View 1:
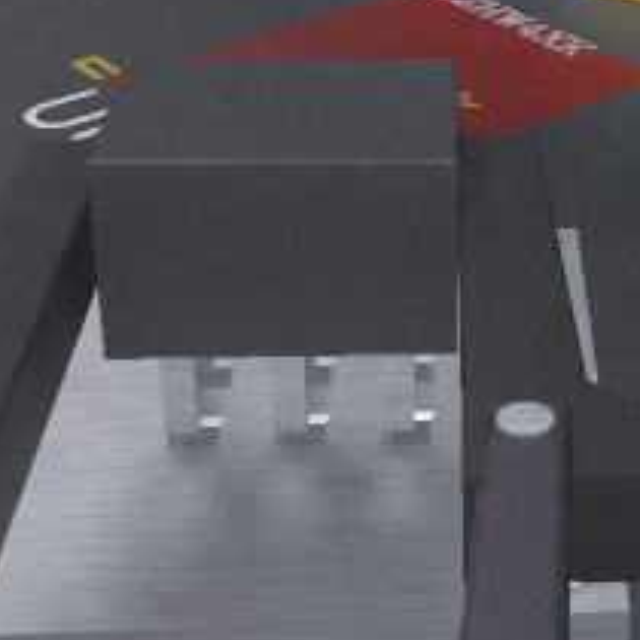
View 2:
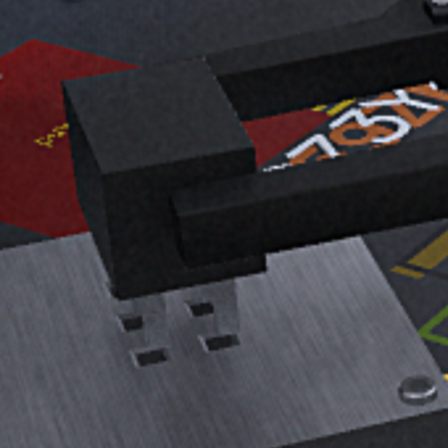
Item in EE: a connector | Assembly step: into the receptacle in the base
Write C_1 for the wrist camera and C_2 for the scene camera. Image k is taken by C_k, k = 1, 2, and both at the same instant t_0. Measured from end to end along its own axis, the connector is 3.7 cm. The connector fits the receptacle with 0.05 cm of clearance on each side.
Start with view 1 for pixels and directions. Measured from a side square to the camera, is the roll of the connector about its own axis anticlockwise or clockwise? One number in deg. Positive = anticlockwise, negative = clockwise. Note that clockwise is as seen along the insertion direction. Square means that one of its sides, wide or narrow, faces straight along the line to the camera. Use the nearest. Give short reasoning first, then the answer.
Across its leading end, its midline runs from (174, 392) to (415, 388)
Square to the camera, that would run from (173, 399) to (415, 381)
So it's rolled about 6° clockwise
Answer: -6
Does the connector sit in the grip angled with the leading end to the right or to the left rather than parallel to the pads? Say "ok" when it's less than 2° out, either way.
ok
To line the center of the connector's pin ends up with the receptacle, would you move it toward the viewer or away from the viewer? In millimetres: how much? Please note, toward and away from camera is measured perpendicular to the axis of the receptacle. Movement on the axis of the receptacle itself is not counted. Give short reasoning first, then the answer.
View 1: leading end at (296, 390), receptacle at (307, 400)
View 2: leading end at (178, 302), receptacle at (170, 313)
Let g be the gap along the axis, d the offset away from view 1's camera, and s the offset to the right in view 1
s ≈ -1.2 mm
In view 1 it looks 1.2 mm out along the axis: 0.82 g + 0.57 d = 1.2
In view 2 it looks 1.6 mm across the axis (right is positive): -0.97 d - 0.24 s = 1.6
Solving: g = 2.4 mm, d = -1.4 mm
Answer: away, 1.4 mm
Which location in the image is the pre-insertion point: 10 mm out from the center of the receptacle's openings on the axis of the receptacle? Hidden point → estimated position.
(303, 327)
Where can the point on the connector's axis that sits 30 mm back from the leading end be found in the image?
(286, 162)
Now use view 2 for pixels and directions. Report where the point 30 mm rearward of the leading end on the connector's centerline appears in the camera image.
(159, 148)
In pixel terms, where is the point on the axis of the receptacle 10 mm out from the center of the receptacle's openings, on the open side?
(163, 263)
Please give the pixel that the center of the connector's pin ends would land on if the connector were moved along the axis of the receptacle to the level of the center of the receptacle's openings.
(179, 314)
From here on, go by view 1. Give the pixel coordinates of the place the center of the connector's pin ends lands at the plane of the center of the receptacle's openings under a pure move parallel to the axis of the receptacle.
(297, 407)
